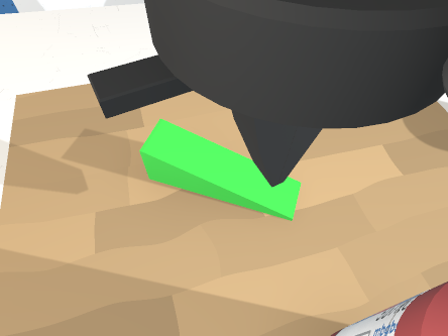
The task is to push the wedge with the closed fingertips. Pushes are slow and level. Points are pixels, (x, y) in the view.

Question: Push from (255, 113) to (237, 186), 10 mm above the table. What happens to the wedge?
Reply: It slides, and turns clockwise by about 30° (seen from above).
